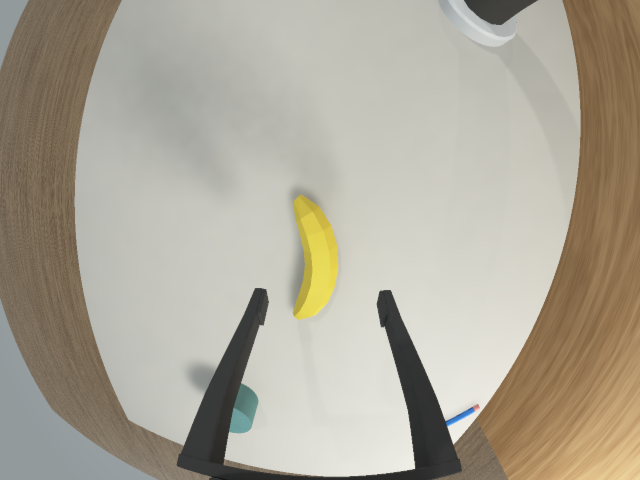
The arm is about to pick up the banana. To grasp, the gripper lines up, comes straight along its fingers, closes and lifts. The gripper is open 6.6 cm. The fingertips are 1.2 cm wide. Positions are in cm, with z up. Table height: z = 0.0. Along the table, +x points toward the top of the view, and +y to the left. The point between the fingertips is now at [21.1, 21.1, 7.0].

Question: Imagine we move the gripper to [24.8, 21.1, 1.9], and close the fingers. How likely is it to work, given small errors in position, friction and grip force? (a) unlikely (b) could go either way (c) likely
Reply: b
